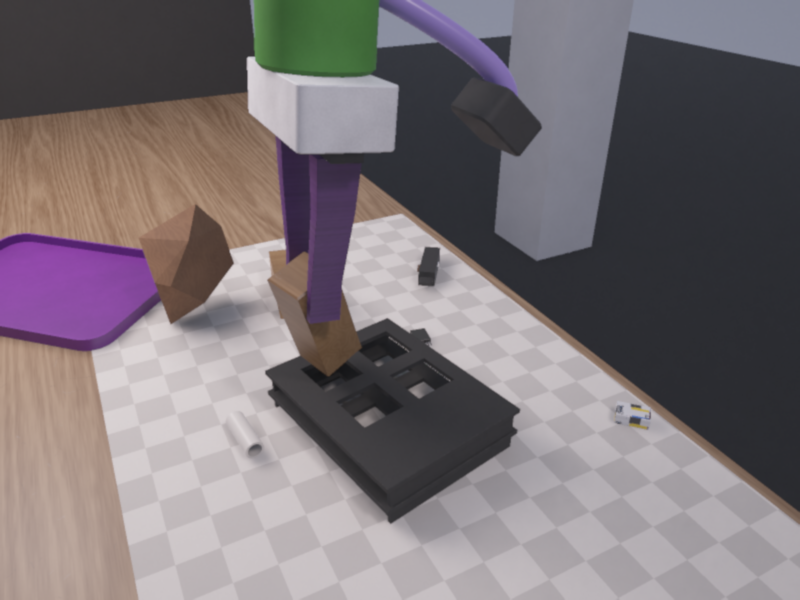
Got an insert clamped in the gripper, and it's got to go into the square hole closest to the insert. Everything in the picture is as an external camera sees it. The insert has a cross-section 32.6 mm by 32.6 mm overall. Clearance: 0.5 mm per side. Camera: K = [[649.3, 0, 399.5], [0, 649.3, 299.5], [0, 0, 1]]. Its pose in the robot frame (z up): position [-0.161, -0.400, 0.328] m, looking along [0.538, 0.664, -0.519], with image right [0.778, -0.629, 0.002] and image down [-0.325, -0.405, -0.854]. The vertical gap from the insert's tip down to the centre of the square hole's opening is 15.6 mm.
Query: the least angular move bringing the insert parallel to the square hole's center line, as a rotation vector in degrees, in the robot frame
[-5, 16, 0]
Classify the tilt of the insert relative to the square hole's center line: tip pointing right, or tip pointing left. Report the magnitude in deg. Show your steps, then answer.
Tip at (330, 352)
50 mm back along its center line: (312, 305)
If it were straight, that would be at (326, 293)
The difference has a component of 14.8 px left
At about 1.48 px/mm, that's 14.8 / 1.48 = 10.0 mm
Its back end leans asin(10.0 / 50) = 12° that way, so its tip points right
=> Right, 12°
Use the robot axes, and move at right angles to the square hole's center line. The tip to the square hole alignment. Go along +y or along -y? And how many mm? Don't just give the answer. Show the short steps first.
Move right ≈ -0.2 mm, along [0.85, -0.52, 0.00]
Move farther from the camera ≈ -2.3 mm, along [0.52, 0.85, 0.00]
y: -0.2 × -0.52 + -2.3 × 0.85 = -1.9 mm
=> -y, 1.9 mm
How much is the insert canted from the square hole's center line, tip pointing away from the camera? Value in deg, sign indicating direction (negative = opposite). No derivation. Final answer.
13
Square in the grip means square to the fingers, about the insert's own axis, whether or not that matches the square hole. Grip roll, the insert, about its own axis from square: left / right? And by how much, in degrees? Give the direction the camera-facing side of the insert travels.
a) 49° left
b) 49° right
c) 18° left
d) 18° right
d
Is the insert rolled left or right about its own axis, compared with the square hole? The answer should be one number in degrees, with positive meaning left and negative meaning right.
-6
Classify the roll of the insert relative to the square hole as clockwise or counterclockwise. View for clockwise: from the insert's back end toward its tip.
Counterclockwise
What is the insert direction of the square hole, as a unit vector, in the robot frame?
[0.00, 0.00, -1.00]
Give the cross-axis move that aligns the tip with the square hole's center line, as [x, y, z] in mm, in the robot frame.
[-1.4, -1.8, 0.0]
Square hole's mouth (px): (331, 371)
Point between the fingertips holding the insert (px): (312, 303)
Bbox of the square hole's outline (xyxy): [300, 352, 363, 391]
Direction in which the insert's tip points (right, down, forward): [0.17, 0.69, 0.70]
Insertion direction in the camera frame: [0.00, 0.85, 0.52]
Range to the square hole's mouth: 48.3 cm
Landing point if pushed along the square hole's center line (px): (331, 369)
